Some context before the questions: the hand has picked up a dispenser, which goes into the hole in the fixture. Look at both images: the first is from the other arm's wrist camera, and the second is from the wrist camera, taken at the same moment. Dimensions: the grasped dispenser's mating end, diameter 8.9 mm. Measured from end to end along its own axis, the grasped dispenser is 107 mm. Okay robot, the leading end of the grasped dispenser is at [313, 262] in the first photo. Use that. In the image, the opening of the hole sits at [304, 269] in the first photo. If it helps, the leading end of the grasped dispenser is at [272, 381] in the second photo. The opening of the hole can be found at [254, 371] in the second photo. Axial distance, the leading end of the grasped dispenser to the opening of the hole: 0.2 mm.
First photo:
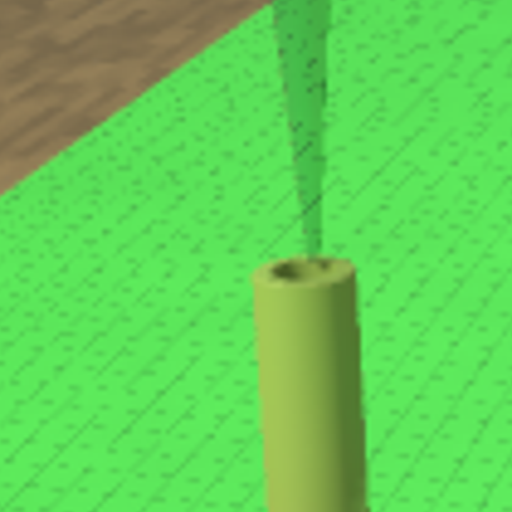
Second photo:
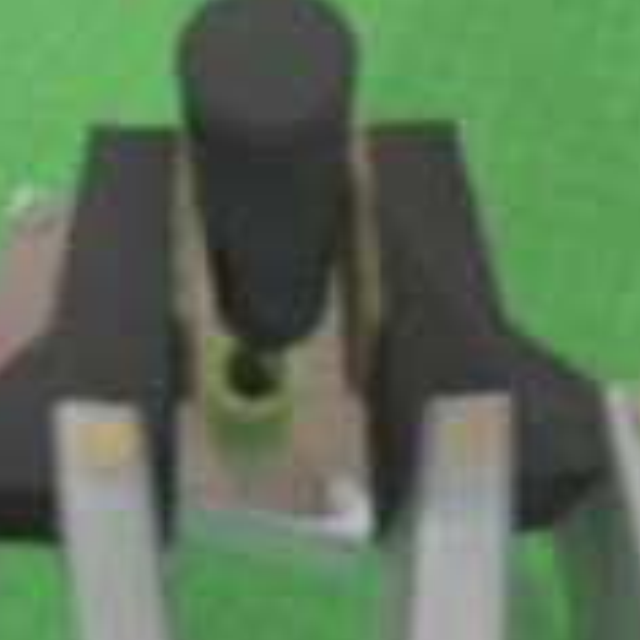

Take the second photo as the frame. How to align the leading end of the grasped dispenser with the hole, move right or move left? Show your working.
Tip at [272, 381], hole at [254, 371]
Gap along the axis ≈ 0.2 mm
Pushed straight in, it lands at [272, 381]
Its miss has a component of 17.7 px right
Scale that way ≈ 6.98 px/mm
Offset = 17.7 / 6.98 = 2.5 mm
So: left
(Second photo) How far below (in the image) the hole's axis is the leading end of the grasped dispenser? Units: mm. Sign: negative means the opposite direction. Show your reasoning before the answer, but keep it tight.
Tip at [272, 381], hole at [254, 371]
Gap along the axis ≈ 0.2 mm
Pushed straight in, it lands at [272, 381]
Its miss has a component of 10.9 px toward the bottom of the picture
Scale that way ≈ 6.43 px/mm
Offset = 10.9 / 6.43 = 1.7 mm
So: 1.7
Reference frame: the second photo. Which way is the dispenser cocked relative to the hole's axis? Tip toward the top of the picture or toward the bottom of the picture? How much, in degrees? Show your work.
Tip at [272, 381]
50 mm back along its center line: [270, 284]
If it were straight, that would be at [294, 284]
The difference has a component of 0.1 px toward the bottom of the picture
At about 8.47 px/mm, that's 0.1 / 8.47 = 0.0 mm
Its tail end leans asin(0.0 / 50) = 0° that way
So: 0°
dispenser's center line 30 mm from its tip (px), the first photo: [302, 53]
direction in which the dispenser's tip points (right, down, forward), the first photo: [0.02, 0.95, 0.31]
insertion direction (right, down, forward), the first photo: [0.03, 0.97, 0.26]
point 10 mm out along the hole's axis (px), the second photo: [257, 355]
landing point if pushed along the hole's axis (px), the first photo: [313, 263]
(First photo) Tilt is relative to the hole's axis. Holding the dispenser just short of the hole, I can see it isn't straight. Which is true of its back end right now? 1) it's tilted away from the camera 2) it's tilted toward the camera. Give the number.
2
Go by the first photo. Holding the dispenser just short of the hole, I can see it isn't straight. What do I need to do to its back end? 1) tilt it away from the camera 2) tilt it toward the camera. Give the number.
1
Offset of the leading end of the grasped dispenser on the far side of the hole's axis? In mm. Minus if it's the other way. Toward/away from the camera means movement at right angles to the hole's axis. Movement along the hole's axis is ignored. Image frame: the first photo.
2.7
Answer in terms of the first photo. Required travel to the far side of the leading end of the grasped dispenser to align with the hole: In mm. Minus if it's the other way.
-2.7
